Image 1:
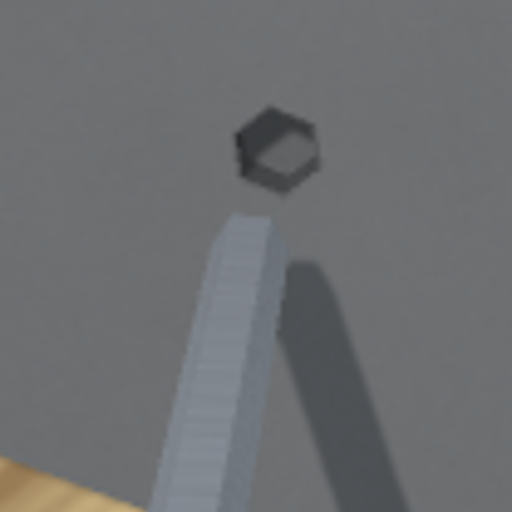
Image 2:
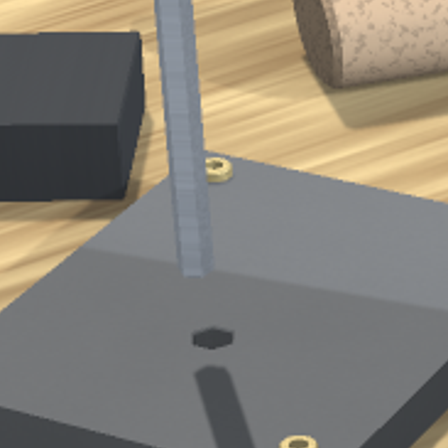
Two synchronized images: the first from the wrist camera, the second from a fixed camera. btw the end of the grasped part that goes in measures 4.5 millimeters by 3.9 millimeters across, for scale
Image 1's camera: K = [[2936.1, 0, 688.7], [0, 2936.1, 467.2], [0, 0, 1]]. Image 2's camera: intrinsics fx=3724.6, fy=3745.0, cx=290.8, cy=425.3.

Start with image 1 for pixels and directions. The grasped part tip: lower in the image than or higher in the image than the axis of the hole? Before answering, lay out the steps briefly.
Leading end at (250, 246), hole at (277, 153)
Gap along the axis ≈ 10.8 mm
Pushed straight in, it lands at (262, 200)
Its miss has a component of 47.5 px down in the image
Scale that way ≈ 16.09 px/mm
Offset = 47.5 / 16.09 = 3.0 mm
Final answer: Lower

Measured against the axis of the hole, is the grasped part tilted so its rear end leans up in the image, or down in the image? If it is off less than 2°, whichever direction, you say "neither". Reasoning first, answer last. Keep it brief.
Leading end at (250, 246)
30 mm back along its center line: (209, 452)
If it were straight, that would be at (210, 406)
The difference has a component of 47.4 px down in the image
At about 19.8 px/mm, that's 47.4 / 19.8 = 2.4 mm
Its rear end leans asin(2.4 / 30) = 5° that way, so its leading end points up in the image
Final answer: Down

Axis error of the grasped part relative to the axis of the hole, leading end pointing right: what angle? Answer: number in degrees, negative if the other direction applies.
0

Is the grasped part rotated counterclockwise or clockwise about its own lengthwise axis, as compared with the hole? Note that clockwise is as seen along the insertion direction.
Counterclockwise
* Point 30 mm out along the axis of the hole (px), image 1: (244, 285)
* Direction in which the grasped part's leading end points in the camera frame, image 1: [-0.07, -0.40, 0.91]
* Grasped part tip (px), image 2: (196, 270)
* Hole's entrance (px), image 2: (212, 337)
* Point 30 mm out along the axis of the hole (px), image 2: (198, 112)
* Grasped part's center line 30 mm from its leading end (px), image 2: (177, 47)
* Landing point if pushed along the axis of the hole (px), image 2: (201, 349)
